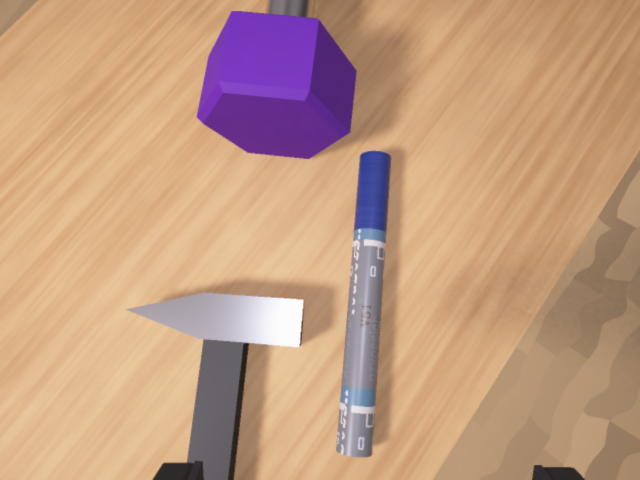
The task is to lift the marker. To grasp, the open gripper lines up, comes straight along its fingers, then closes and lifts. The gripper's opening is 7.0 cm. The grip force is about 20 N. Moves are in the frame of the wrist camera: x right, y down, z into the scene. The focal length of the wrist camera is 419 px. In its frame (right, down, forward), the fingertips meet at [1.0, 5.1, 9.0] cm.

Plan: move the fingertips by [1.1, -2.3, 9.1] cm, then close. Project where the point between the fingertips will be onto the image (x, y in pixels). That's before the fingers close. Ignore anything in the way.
[368, 304]

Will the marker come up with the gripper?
No.

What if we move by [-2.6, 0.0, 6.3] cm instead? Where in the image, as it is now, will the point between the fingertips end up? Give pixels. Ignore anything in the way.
[275, 379]

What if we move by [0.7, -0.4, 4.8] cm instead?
[371, 382]
